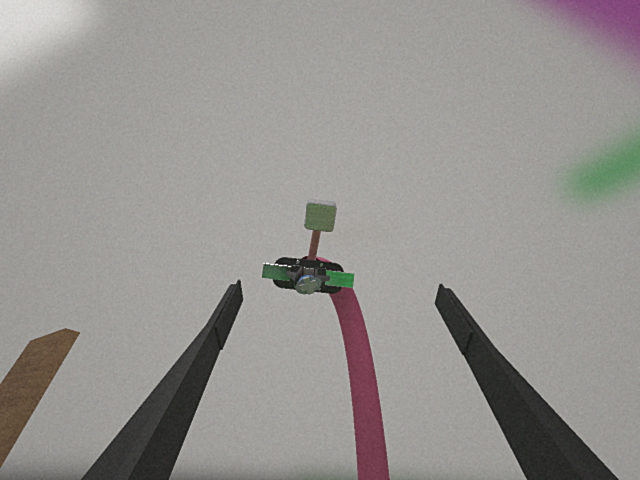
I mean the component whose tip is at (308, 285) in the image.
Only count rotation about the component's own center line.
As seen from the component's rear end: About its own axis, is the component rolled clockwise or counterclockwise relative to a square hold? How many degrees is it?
25 degrees clockwise
